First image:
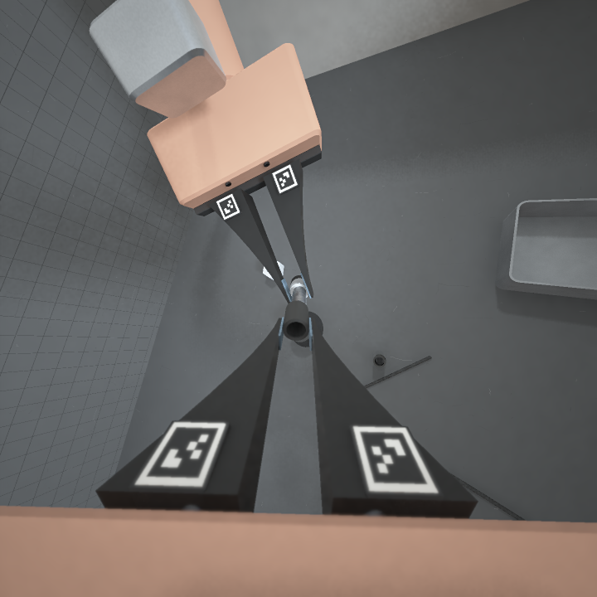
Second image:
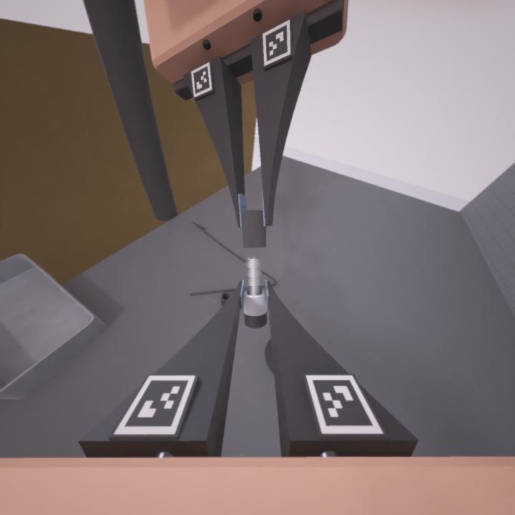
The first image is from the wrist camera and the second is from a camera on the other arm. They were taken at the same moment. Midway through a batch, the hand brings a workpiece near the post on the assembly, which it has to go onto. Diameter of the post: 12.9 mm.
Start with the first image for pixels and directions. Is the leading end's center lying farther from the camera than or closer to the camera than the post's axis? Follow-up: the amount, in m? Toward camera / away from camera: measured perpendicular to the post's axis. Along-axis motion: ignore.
0.0000 m
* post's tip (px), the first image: (299, 305)
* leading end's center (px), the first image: (296, 310)
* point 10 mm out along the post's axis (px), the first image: (299, 311)
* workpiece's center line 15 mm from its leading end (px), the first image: (296, 320)
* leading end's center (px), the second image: (254, 247)
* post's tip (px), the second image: (253, 258)
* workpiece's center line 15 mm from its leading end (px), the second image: (254, 227)
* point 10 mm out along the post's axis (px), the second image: (252, 245)
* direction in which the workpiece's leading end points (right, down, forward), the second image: [0.02, 1.00, 0.09]
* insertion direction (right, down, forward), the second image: [0.04, 0.99, 0.11]
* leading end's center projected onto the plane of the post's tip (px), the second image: (255, 258)
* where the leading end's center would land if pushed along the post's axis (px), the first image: (297, 305)
